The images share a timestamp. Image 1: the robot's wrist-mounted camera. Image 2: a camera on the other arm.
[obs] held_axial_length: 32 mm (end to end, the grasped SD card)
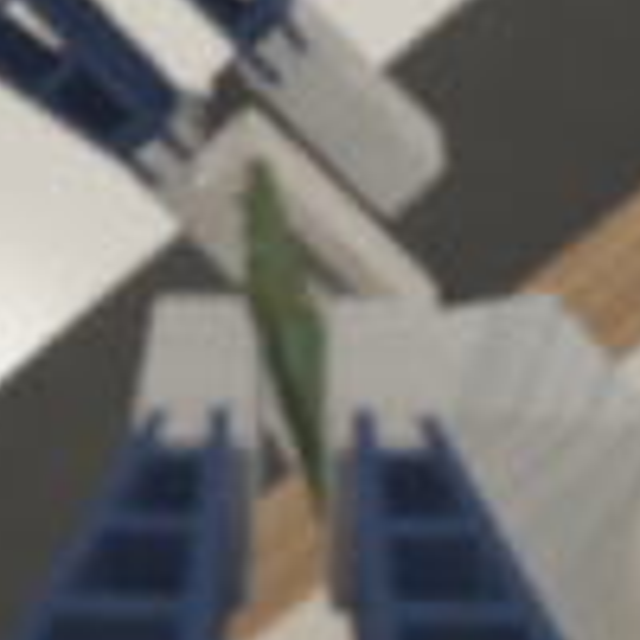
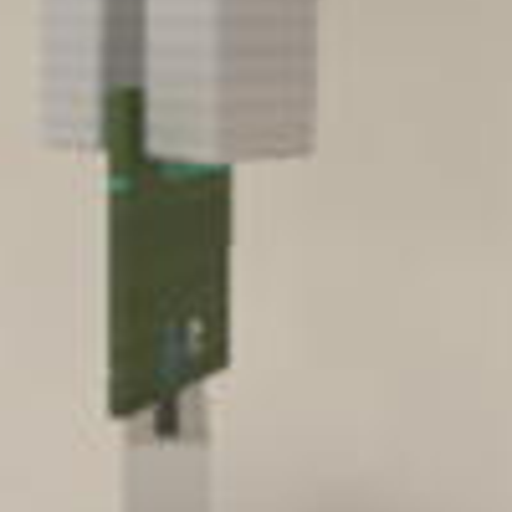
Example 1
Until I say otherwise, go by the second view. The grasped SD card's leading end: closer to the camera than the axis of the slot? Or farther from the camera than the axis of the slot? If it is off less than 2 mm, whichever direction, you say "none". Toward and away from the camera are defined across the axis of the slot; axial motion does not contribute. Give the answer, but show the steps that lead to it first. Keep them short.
The second view: leading end at (173, 391), slot at (167, 403)
The first view: leading end at (290, 258), slot at (318, 269)
Let g be the gap along the axis, d the offset away from the second view's camera, and s the offset to the right in the second view
s ≈ 0.6 mm
In the second view it looks 1.3 mm out along the axis: 0.96 g + 0.26 d = 1.3
In the first view it looks -3.0 mm across the axis (right is positive): 0.66 d - 0.75 s = -3.0
Solving: g = 2.4 mm, d = -3.9 mm
Final answer: closer
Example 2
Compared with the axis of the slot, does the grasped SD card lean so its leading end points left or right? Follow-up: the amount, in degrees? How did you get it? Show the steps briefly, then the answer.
Leading end at (173, 391)
20 mm back along its center line: (174, 201)
If it were straight, that would be at (174, 201)
The difference has a component of 0.9 px left
At about 9.74 px/mm, that's 0.9 / 9.74 = 0.1 mm
Its rear end leans asin(0.1 / 20) = 0° that way
Final answer: 0°
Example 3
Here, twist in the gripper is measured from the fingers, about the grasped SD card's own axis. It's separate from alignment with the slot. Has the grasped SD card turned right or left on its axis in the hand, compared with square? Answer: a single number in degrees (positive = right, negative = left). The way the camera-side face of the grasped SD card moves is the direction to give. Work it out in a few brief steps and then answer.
Across its leading end, its midline runs from (164, 390) to (182, 392)
Square in the fingers, that would run from (165, 389) to (180, 393)
So it's rolled about 17° right
Final answer: 17
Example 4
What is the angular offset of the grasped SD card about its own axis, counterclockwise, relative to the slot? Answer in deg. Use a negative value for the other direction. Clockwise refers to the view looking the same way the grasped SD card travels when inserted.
-27
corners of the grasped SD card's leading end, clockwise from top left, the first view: (247, 159), (266, 154), (331, 354), (312, 359)
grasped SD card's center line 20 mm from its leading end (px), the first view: (291, 346)
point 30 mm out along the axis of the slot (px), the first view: (324, 410)
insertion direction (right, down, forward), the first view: [0.02, -0.25, 0.97]
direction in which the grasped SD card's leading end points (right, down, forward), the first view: [0.01, -0.24, 0.97]
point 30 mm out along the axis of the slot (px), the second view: (170, 124)
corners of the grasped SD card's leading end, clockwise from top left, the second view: (107, 418), (213, 366), (230, 368), (126, 421)
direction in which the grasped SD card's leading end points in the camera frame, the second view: [0.00, 0.99, 0.13]
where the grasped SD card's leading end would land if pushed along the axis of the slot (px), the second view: (172, 413)
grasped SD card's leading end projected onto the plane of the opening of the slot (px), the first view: (290, 248)
